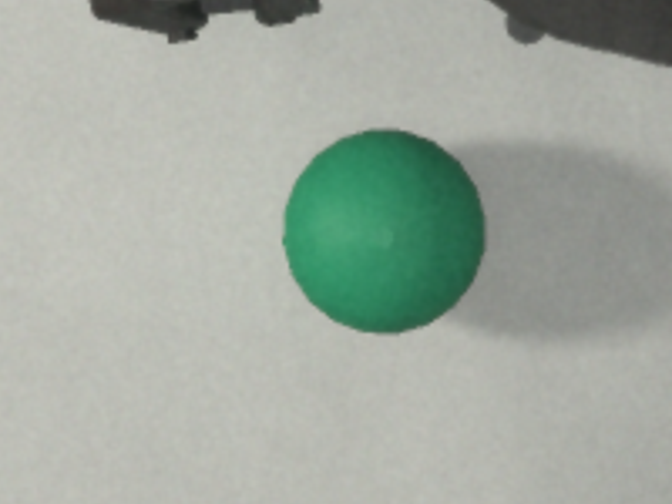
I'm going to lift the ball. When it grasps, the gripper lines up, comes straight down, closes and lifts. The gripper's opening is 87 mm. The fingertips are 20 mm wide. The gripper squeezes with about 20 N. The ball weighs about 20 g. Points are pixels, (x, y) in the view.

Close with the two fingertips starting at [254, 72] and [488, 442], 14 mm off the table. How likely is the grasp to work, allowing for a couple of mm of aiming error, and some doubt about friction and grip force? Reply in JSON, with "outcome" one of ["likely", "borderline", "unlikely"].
{"outcome": "likely"}
